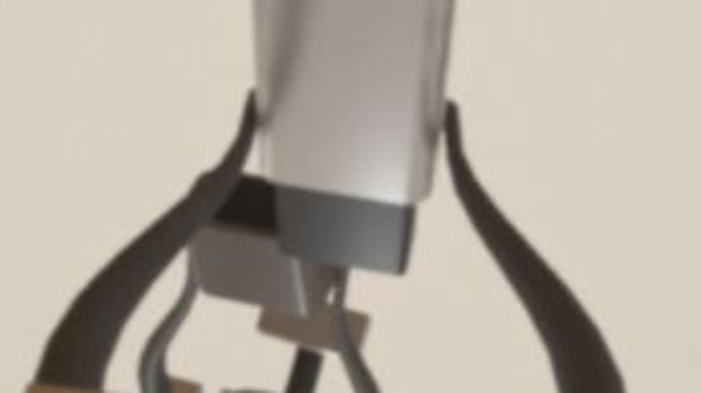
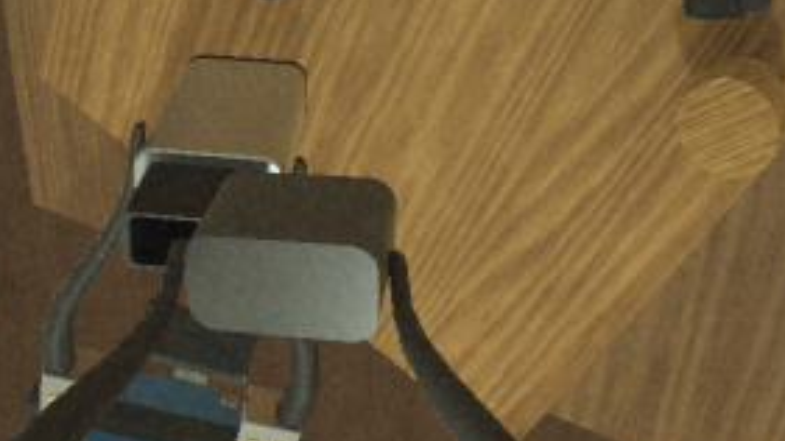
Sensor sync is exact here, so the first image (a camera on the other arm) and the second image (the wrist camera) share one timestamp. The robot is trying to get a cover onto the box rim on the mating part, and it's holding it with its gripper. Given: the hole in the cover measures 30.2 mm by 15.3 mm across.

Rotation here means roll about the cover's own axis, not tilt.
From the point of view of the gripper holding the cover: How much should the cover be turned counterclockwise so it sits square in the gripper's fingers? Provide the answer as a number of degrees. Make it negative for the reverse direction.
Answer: -5
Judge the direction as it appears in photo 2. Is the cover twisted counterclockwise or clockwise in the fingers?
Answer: counterclockwise
